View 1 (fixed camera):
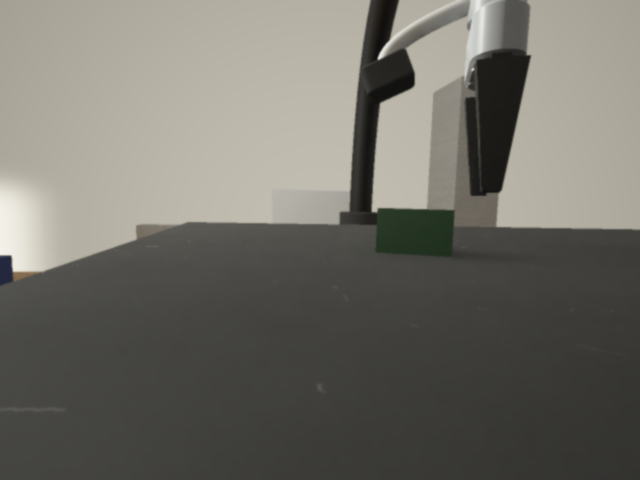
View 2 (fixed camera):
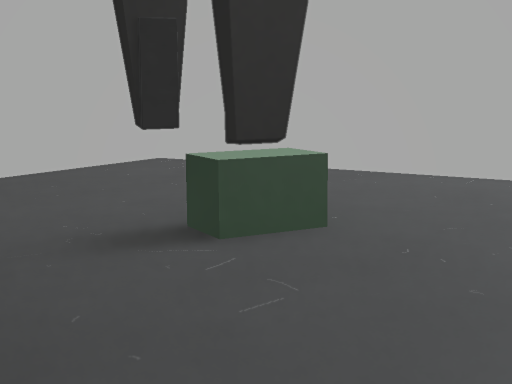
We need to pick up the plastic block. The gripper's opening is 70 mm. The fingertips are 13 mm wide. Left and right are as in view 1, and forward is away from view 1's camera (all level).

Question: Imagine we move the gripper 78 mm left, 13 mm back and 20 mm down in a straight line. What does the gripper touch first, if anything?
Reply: The plastic block
